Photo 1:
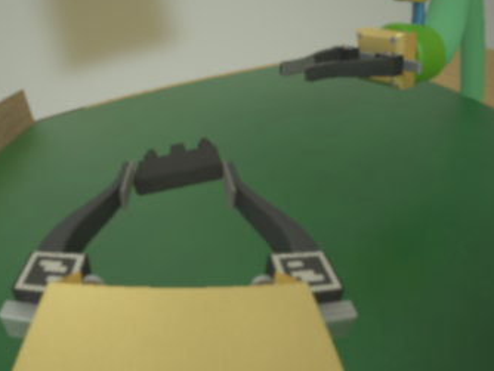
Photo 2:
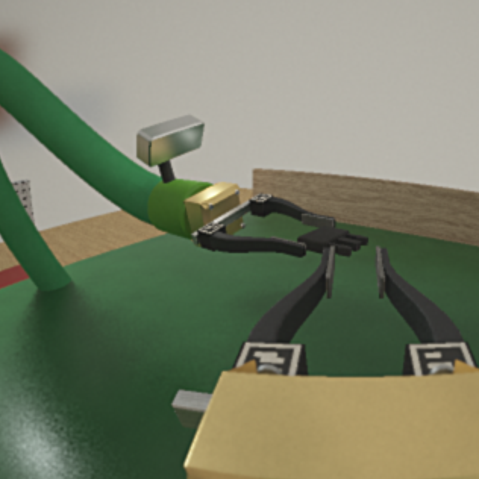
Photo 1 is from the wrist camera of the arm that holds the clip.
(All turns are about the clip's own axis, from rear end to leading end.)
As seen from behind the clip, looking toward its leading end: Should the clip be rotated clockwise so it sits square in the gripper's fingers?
Yes

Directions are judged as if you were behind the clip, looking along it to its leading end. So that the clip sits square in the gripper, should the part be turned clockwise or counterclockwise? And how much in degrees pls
Clockwise, 13.2°

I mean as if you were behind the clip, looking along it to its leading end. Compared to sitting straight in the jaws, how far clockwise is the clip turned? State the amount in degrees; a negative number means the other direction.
-13.2

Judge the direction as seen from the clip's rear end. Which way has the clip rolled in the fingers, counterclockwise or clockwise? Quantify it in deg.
Counterclockwise, 13.2°
